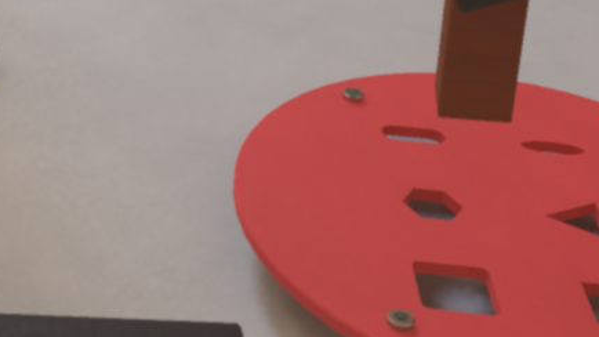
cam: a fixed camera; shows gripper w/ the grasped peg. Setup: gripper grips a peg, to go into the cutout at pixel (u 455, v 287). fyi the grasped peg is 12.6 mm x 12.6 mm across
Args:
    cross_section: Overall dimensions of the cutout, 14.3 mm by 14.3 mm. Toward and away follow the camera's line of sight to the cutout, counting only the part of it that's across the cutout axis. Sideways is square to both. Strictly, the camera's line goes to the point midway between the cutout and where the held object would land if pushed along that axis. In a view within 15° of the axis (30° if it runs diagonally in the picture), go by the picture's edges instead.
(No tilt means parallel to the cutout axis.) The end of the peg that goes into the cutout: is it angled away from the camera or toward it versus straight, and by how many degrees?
Away from the camera, 2.2°

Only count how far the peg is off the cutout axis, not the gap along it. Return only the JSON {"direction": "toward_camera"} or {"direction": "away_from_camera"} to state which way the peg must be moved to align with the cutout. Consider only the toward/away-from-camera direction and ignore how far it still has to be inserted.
{"direction": "toward_camera"}

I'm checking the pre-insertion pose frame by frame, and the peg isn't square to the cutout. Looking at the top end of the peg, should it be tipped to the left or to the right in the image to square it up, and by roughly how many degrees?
To the right, about 4.3°

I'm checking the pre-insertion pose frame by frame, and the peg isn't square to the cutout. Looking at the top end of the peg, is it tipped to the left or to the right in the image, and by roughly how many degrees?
To the left, about 4.3°

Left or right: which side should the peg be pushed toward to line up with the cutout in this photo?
right

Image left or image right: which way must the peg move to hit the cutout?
Image right

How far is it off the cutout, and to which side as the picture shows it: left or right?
4 mm to the left

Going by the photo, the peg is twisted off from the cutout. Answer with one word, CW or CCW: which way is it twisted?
CW
